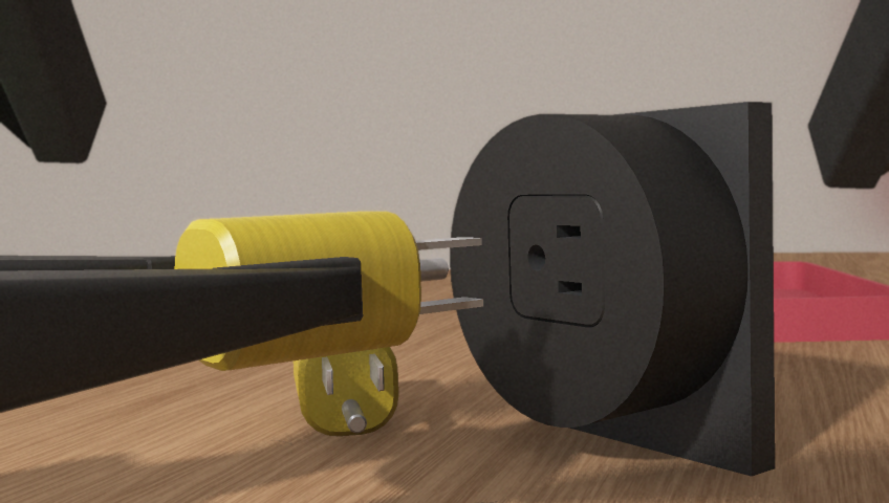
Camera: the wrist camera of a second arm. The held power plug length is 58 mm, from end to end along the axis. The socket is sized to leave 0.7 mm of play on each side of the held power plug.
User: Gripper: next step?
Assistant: It's lined up and straight, so slide it straight in.

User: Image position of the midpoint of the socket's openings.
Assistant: [553, 258]

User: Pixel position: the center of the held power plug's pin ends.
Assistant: [459, 269]

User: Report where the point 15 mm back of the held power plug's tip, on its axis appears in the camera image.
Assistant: [401, 275]

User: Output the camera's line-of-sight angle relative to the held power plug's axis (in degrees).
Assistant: 53

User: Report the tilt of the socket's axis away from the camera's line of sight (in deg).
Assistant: 48

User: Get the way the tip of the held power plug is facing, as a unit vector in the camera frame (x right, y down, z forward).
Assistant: [0.80, -0.07, 0.59]

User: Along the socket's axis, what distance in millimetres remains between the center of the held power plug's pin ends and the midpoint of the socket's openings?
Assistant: 27 mm

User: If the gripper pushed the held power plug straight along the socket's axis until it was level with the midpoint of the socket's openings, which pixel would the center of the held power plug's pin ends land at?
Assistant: [553, 260]

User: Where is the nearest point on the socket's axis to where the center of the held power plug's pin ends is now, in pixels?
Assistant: [459, 268]

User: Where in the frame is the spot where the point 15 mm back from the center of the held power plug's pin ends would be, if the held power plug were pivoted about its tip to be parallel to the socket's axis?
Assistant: [401, 275]

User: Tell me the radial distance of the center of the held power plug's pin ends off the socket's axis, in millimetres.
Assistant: 0
